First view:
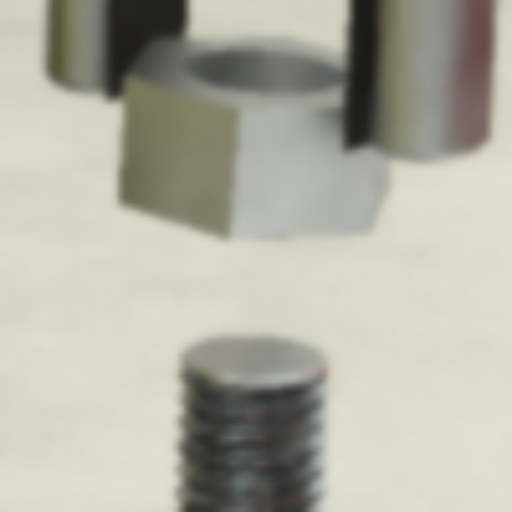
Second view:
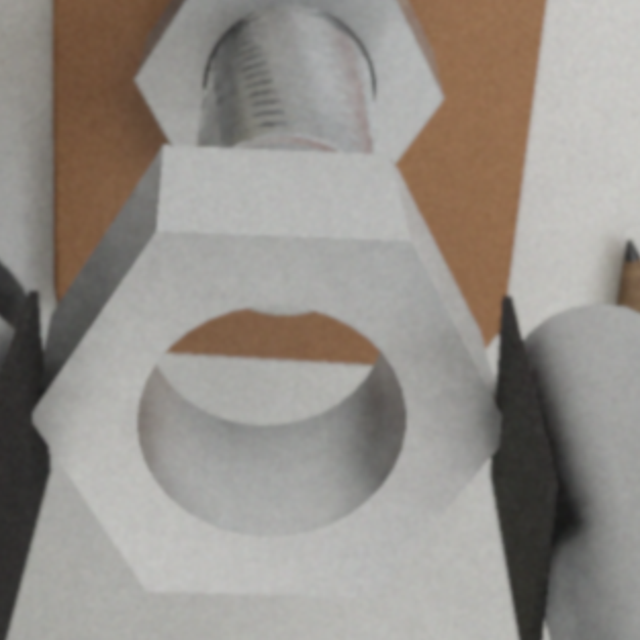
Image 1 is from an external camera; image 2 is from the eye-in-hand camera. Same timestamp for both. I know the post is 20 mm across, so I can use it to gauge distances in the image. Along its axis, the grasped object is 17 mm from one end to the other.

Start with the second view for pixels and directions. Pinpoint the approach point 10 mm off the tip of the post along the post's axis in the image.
(282, 275)

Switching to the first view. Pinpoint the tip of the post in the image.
(254, 355)

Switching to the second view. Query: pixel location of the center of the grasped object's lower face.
(266, 321)

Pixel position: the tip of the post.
(283, 230)

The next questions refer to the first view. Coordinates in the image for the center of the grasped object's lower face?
(254, 201)

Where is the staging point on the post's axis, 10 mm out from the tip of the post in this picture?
(257, 279)

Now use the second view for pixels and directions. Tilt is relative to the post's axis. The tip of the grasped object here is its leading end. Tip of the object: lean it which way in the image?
Right

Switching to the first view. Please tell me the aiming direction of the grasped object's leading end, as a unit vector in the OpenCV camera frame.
[-0.06, 0.95, 0.29]

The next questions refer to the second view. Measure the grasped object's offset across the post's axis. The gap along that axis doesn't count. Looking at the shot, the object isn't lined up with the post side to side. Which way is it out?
Left

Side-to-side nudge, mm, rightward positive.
1 mm

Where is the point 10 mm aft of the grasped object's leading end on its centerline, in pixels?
(269, 379)

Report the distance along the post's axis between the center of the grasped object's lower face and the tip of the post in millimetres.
20 mm

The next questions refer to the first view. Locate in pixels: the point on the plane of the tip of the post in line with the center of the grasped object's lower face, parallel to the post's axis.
(249, 352)

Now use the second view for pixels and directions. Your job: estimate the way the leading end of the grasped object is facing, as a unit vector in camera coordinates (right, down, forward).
[-0.03, -0.44, 0.90]

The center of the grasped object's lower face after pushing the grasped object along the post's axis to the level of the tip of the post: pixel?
(271, 225)

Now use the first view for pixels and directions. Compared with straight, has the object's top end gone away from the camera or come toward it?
Toward

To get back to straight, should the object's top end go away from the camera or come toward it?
Away
